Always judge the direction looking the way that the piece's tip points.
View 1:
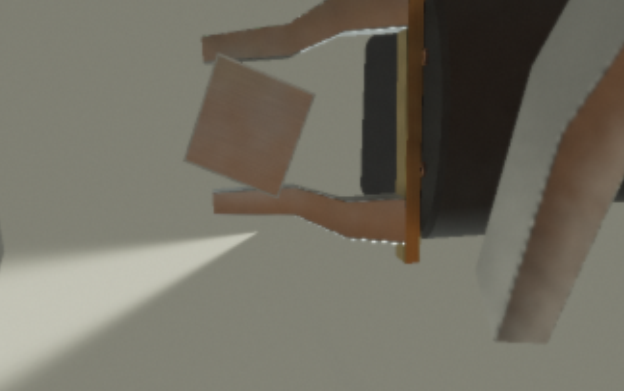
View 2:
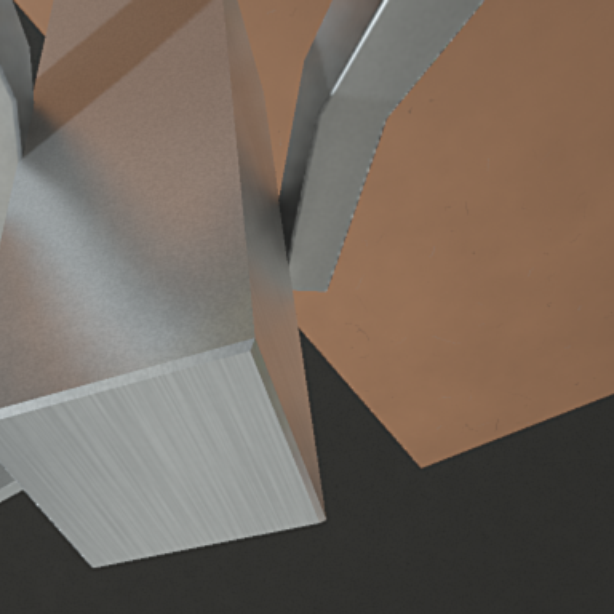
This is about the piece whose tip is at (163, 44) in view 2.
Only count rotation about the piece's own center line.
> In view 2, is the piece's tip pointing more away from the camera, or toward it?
away
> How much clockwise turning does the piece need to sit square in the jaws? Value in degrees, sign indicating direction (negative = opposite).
+24
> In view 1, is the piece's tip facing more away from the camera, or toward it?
toward
